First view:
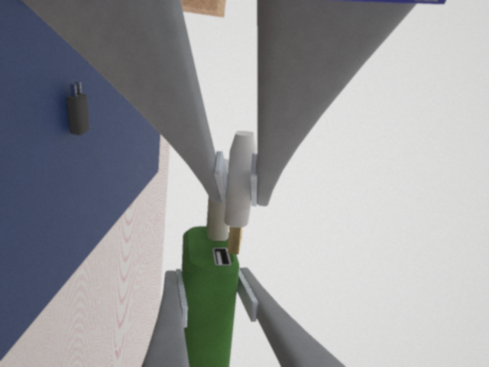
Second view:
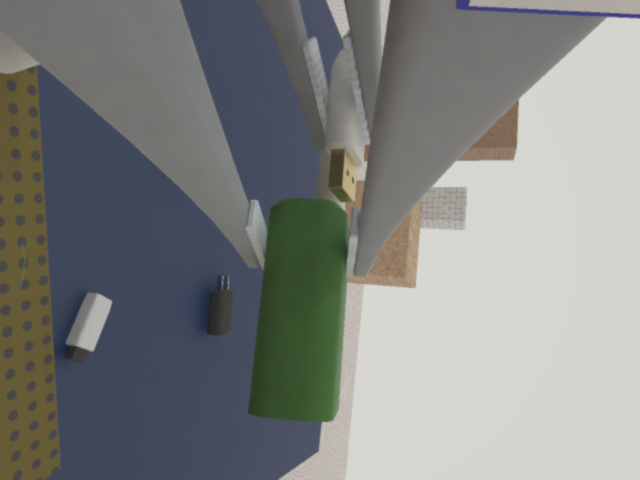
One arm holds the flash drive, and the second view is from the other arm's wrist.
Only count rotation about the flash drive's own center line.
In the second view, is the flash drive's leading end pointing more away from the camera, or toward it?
toward
